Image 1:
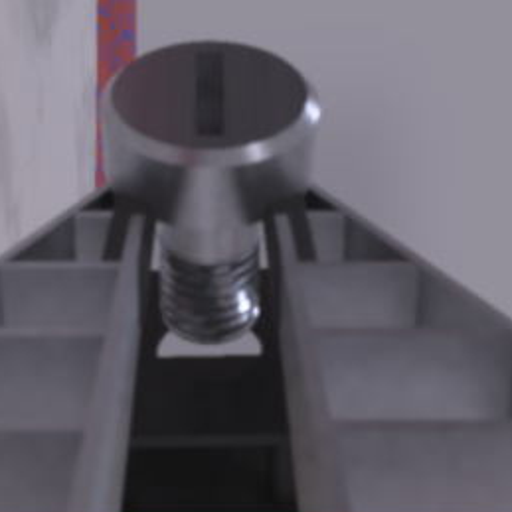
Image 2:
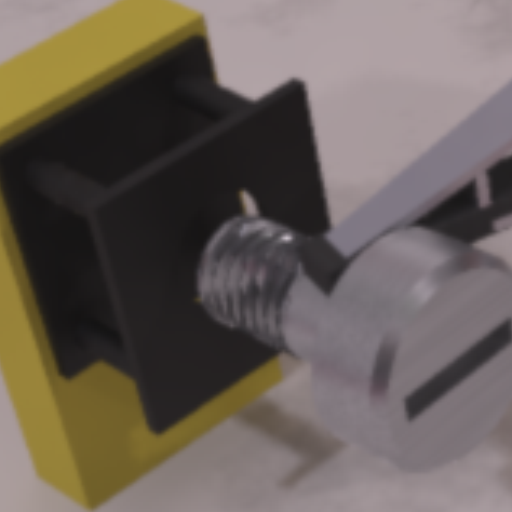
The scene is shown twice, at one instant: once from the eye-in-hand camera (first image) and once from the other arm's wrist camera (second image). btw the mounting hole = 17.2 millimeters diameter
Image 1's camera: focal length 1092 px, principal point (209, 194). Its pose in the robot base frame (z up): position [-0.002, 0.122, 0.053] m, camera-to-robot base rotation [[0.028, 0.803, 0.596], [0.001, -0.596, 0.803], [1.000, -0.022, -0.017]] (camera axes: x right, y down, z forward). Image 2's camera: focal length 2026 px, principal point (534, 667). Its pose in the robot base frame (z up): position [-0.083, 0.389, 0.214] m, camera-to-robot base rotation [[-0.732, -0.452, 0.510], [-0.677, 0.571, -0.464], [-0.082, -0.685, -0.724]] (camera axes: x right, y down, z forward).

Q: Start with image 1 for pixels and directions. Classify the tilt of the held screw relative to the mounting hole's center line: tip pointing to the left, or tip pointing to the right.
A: Left
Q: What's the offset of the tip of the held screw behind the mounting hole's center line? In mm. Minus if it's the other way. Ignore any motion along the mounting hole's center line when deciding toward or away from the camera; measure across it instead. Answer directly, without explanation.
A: +2.1
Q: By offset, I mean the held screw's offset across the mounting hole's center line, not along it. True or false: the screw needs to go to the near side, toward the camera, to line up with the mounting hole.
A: True
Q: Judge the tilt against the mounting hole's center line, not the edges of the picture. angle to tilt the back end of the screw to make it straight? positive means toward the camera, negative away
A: -2°
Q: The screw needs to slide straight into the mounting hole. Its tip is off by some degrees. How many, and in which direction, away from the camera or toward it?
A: 2 degrees, away from the camera.
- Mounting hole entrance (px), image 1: (209, 343)
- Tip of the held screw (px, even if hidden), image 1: (209, 312)
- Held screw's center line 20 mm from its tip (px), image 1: (209, 217)
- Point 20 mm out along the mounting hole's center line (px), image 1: (205, 248)
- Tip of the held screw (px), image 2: (236, 267)
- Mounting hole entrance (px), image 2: (225, 249)
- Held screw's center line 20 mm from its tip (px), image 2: (337, 312)
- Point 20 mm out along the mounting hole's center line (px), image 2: (320, 299)
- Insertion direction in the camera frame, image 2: [-0.73, -0.45, 0.51]
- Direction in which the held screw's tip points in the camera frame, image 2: [-0.75, -0.41, 0.51]
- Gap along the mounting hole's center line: 5.0 mm
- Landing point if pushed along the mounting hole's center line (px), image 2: (213, 255)
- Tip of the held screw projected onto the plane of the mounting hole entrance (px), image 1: (210, 334)
